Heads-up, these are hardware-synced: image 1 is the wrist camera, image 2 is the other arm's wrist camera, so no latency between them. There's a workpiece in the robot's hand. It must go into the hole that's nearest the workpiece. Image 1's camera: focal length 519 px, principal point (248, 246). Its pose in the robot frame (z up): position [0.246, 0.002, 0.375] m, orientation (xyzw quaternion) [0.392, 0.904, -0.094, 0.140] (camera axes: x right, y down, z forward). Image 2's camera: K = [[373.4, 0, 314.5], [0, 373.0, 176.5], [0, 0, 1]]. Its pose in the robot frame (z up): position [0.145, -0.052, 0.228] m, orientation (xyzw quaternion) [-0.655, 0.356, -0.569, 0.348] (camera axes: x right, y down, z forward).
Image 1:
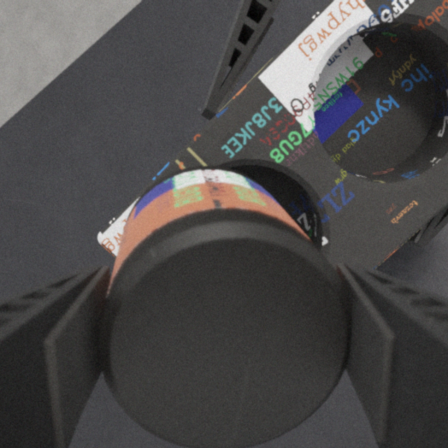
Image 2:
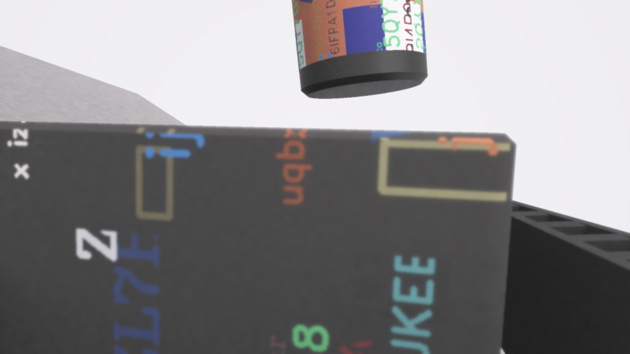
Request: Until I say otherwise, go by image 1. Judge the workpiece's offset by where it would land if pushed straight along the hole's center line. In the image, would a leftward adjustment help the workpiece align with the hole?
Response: No
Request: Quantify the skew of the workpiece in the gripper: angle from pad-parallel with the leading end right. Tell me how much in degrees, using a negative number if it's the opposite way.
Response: -7
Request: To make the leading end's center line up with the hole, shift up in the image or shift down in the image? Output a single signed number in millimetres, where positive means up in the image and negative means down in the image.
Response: -3.4
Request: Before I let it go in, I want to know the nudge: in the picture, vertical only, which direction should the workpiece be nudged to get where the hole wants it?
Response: Down
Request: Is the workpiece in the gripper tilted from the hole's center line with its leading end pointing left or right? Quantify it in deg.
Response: 7° left
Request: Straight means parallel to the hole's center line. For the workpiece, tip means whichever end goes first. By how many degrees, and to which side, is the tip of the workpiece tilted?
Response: 7° to the left
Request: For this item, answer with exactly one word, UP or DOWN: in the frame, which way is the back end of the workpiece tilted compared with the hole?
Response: DOWN
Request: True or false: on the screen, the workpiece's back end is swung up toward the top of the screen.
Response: False
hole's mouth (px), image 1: (249, 240)
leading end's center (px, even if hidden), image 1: (206, 245)
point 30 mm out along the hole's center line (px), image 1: (254, 270)
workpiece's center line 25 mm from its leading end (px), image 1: (214, 281)
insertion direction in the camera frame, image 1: [-0.04, -0.26, 0.96]
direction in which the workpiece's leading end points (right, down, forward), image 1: [-0.16, -0.32, 0.94]
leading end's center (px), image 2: (363, 90)
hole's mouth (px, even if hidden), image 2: (327, 141)
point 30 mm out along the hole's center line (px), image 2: (330, 51)
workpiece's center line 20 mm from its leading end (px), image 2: (358, 31)
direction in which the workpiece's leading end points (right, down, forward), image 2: [0.10, 0.99, 0.10]
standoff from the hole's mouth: 18.1 mm
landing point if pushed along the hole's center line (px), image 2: (361, 142)
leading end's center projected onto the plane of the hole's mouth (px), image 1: (208, 229)
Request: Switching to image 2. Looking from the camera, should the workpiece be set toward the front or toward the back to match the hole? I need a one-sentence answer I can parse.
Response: It should be set toward the front.
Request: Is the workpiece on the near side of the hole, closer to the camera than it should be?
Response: No
